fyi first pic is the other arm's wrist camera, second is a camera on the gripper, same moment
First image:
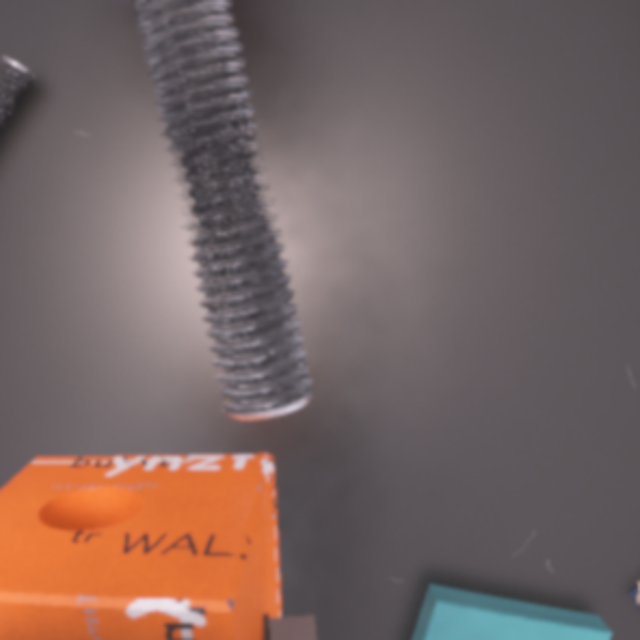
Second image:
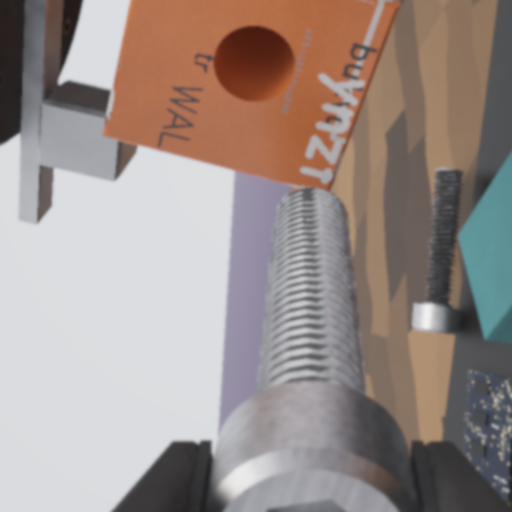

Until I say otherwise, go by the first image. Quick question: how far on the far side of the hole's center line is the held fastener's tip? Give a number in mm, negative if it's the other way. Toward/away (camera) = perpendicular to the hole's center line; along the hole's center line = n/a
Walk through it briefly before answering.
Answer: The first image: leading end at (269, 404), hole at (91, 507)
The second image: leading end at (311, 219), hole at (254, 64)
Let g be the gap along the axis, d the offset away from the first image's camera, and s the offset to the right in the first image
s ≈ 30.5 mm
In the first image it looks 12.8 mm out along the axis: 0.92 g + 0.38 d - 0.06 s = 12.8
In the second image it looks 16.4 mm across the axis (right is positive): 0.99 d + 0.1 s = 16.4
Solving: g = 10.3 mm, d = 13.5 mm
Answer: 13.5
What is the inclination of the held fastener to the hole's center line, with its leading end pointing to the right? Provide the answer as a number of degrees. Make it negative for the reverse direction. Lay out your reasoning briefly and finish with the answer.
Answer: Leading end at (269, 404)
50 mm back along its center line: (206, 109)
If it were straight, that would be at (250, 105)
The difference has a component of 45.0 px to the left
At about 6.3 px/mm, that's 45.0 / 6.3 = 7.1 mm
Its back end leans asin(7.1 / 50) = 8° that way, so its leading end points to the right
Answer: 8
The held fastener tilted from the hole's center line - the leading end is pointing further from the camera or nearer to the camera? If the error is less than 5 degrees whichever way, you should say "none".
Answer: none
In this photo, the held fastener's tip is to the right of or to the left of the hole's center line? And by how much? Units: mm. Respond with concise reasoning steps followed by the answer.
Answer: Leading end at (269, 404), hole at (91, 507)
Gap along the axis ≈ 10.2 mm
Pushed straight in, it lands at (272, 460)
Its miss has a component of 185.8 px to the right
Scale that way ≈ 6.1 px/mm
Offset = 185.8 / 6.1 = 30.5 mm
Answer: 30.5 mm right
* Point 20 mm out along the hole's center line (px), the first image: (73, 383)
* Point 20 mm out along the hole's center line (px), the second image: (248, 106)
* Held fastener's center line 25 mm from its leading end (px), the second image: (311, 277)
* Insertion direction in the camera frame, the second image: [0.03, -0.48, 0.88]
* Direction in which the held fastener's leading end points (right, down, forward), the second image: [0.04, -0.35, 0.94]
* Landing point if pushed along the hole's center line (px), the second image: (310, 194)
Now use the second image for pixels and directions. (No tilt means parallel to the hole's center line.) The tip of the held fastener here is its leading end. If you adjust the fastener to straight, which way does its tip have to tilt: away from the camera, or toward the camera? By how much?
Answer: Toward the camera, 8 degrees
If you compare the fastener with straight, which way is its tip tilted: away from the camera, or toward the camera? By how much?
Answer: Away from the camera, 8 degrees
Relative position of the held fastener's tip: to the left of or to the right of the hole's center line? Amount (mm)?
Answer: 13.3 mm right
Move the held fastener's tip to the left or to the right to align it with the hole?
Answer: Left
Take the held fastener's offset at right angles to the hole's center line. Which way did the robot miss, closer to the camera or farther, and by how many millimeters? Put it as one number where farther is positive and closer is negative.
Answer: +30.5 mm
